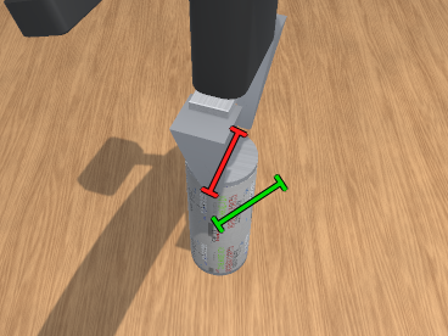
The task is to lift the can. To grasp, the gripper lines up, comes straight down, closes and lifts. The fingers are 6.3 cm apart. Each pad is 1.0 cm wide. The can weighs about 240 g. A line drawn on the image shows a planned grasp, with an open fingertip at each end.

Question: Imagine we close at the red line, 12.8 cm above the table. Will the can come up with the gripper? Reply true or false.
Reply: true
